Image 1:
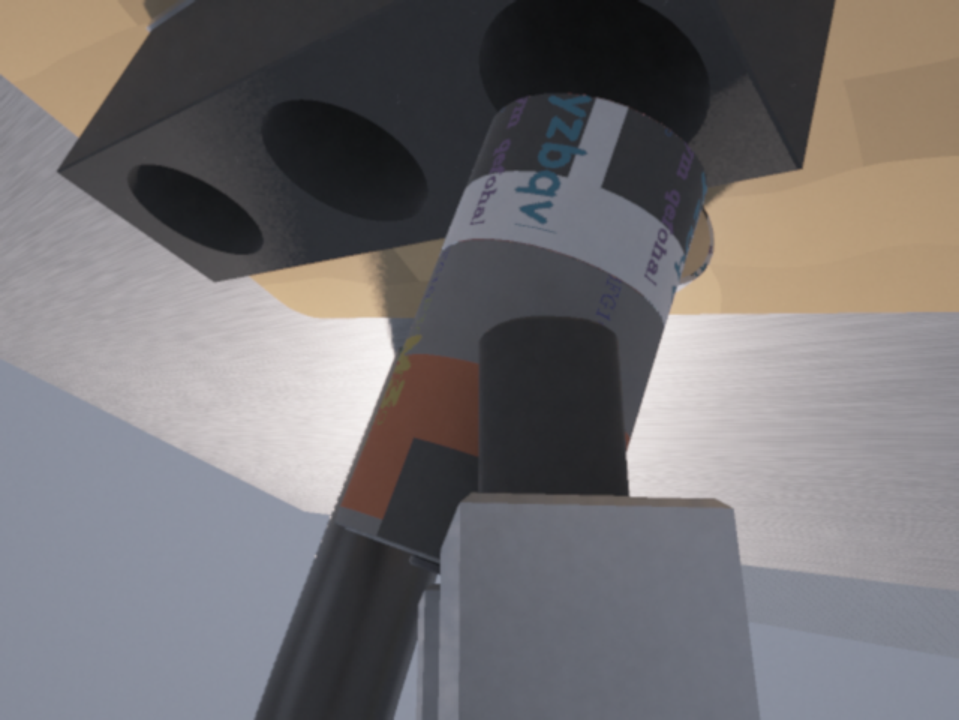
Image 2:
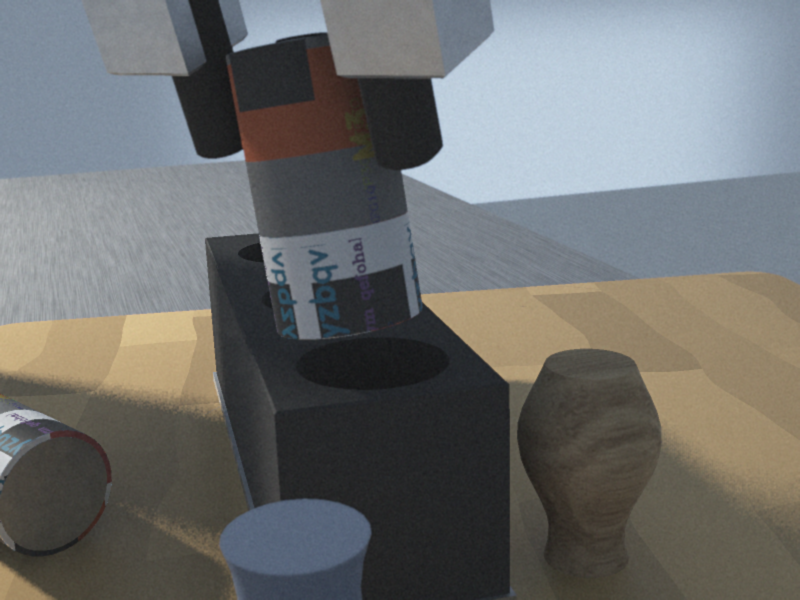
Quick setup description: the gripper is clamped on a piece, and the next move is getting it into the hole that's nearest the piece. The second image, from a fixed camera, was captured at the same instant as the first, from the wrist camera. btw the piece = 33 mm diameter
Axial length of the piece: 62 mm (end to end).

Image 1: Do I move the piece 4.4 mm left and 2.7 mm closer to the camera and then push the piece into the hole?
No. Swing the piece's tail end 9 deg closer to the camera, pivoting on its tip. Then make that move, and guide it straight in.
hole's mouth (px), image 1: x=590, y=88
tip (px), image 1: x=595, y=164
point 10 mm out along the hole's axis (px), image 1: x=572, y=138
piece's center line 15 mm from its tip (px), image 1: x=564, y=254
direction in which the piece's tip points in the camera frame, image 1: [0.33, -0.91, 0.25]
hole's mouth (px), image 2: x=372, y=361
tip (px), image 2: x=350, y=320
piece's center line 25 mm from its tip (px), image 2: x=331, y=209
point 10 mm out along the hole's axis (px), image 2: x=371, y=320
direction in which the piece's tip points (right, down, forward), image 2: [0.16, 0.97, 0.20]
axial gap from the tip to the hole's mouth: 10.9 mm
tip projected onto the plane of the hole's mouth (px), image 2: x=352, y=366
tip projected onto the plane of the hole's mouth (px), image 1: x=613, y=109
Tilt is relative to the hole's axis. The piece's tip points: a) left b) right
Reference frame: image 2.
b
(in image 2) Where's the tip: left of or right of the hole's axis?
left
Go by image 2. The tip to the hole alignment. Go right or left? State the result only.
right
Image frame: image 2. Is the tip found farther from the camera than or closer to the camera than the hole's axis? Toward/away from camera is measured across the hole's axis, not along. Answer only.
closer
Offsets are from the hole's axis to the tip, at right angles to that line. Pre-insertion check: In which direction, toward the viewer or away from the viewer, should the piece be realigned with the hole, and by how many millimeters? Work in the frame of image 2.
Away from the viewer, 2.3 mm
